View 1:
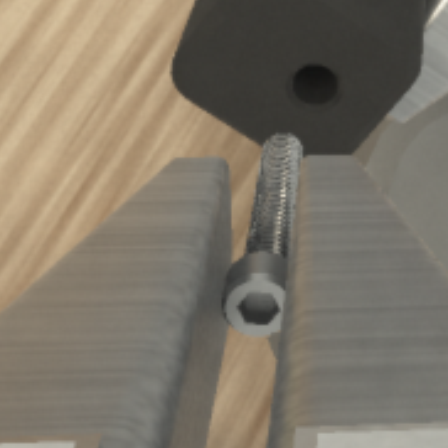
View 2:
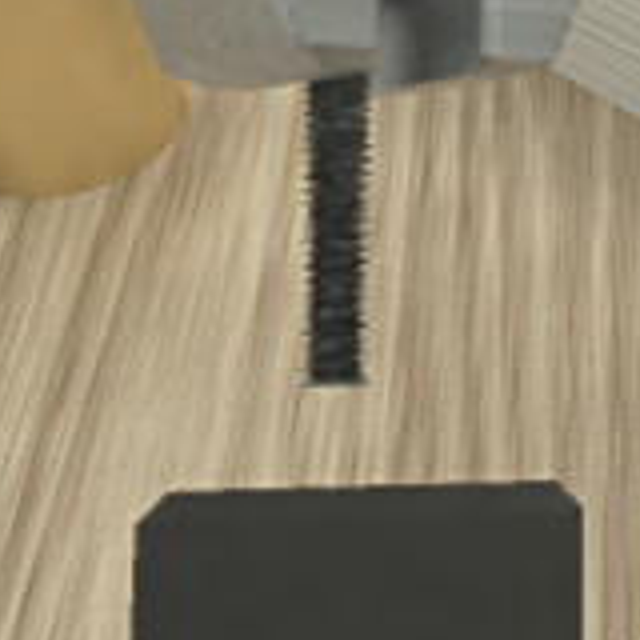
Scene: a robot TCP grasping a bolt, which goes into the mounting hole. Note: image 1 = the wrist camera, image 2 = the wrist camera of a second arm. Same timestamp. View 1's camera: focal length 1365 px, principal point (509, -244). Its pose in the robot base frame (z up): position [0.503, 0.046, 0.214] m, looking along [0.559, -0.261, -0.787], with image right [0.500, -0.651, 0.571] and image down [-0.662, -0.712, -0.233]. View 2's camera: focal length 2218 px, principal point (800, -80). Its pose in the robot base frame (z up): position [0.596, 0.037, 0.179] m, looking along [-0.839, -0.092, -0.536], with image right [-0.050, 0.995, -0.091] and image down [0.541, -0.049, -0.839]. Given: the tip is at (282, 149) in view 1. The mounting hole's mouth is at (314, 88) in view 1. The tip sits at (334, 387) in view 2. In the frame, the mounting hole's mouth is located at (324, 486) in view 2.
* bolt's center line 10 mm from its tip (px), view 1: (270, 231)
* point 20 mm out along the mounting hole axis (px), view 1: (281, 264)
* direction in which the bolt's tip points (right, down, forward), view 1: [-0.08, -0.27, 0.96]
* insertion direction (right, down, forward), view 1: [-0.03, -0.32, 0.95]
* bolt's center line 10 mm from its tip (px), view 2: (337, 138)
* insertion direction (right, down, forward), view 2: [0.03, 0.97, -0.24]
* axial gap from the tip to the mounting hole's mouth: 4 mm
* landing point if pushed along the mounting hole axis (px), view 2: (332, 486)
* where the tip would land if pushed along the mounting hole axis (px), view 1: (289, 119)
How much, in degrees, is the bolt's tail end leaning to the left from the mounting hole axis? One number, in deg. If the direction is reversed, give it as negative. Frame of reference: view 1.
-2
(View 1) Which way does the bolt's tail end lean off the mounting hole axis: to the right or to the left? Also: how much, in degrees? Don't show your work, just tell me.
2 deg right
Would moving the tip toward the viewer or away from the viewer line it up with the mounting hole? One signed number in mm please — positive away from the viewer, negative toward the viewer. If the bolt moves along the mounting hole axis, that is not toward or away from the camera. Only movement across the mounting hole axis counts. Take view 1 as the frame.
-3
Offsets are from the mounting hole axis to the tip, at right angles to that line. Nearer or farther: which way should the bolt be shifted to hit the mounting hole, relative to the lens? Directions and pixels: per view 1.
Nearer
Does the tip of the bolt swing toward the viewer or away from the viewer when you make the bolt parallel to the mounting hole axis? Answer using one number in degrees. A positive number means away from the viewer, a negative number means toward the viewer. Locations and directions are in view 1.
-3
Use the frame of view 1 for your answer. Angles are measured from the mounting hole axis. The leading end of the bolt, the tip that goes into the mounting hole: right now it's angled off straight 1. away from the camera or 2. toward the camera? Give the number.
1
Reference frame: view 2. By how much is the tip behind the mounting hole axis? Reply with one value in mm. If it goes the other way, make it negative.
3
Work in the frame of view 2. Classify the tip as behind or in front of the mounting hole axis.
behind
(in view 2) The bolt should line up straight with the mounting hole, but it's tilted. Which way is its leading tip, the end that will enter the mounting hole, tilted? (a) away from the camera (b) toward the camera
a
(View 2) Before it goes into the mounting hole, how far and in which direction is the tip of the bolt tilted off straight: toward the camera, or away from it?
4° away from the camera
